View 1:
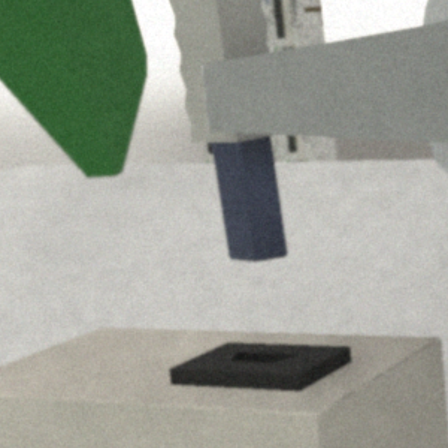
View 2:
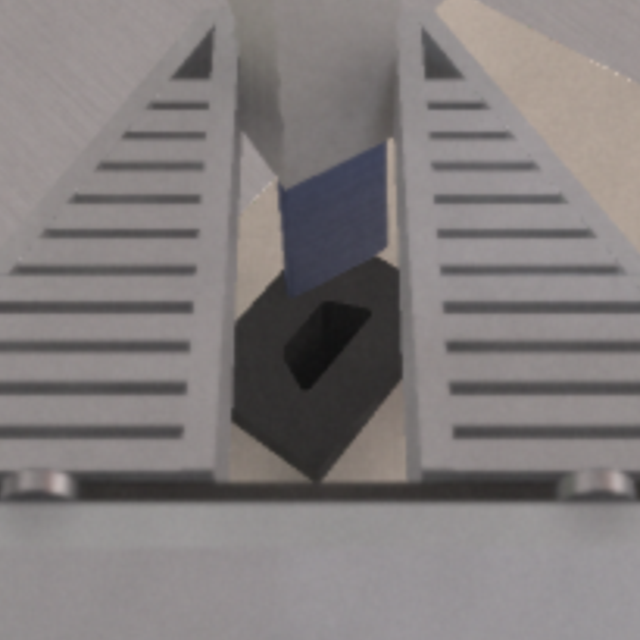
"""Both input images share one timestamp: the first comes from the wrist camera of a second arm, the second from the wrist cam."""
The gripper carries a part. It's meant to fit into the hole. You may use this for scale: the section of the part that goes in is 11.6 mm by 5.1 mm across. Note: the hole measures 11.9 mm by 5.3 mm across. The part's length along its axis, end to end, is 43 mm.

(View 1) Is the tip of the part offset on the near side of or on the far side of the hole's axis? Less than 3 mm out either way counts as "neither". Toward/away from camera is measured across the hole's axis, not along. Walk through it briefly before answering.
View 1: lower end at x=254, y=257, hole at x=260, y=357
View 2: lower end at x=327, y=256, hole at x=321, y=338
Let g be the gap along the axis, d the offset away from view 1's camera, and s the offset to the right in view 1
s ≈ 0.9 mm
In view 1 it looks 15.9 mm out along the axis: 0.97 g + 0.24 d = 15.9
In view 2 it looks 1.0 mm across the axis (right is positive): 0.99 d - 0.13 s = 1.0
Solving: g = 16.1 mm, d = 1.1 mm
Final answer: neither
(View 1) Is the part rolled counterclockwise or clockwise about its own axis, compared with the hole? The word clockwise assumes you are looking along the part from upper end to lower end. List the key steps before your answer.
Across its lower end, its midline runs from x=242, y=260 to x=266, y=254
Matched to the hole, that would run from x=246, y=260 to x=262, y=254
So it's rolled about 22° clockwise
Final answer: Clockwise
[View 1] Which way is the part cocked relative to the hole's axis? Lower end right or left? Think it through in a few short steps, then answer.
Lower end at x=254, y=257
30 mm back along its center line: x=225, y=64
If it were straight, that would be at x=232, y=63
The difference has a component of 7.4 px left
At about 6.57 px/mm, that's 7.4 / 6.57 = 1.1 mm
Its upper end leans asin(1.1 / 30) = 2° that way, so its lower end points right
Final answer: Right
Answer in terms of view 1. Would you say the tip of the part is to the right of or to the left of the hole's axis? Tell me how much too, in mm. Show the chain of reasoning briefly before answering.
Lower end at x=254, y=257, hole at x=260, y=357
Gap along the axis ≈ 16.1 mm
Pushed straight in, it lands at x=265, y=355
Its miss has a component of 5.5 px right
Scale that way ≈ 6.18 px/mm
Offset = 5.5 / 6.18 = 0.9 mm
Final answer: 0.9 mm right
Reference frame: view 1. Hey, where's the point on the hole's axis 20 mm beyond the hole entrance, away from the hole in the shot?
x=246, y=234
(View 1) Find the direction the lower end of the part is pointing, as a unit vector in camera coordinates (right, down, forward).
[0.11, 0.95, 0.28]
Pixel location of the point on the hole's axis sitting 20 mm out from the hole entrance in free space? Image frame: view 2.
x=315, y=224
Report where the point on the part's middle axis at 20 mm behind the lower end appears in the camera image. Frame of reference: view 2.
x=320, y=120
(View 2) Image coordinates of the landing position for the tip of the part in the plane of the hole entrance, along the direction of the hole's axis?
x=331, y=346
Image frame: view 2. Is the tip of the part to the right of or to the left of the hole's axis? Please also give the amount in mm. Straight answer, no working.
1.1 mm right
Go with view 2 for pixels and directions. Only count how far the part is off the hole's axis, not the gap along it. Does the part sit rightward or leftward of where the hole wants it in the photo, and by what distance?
Rightward, 1.1 mm
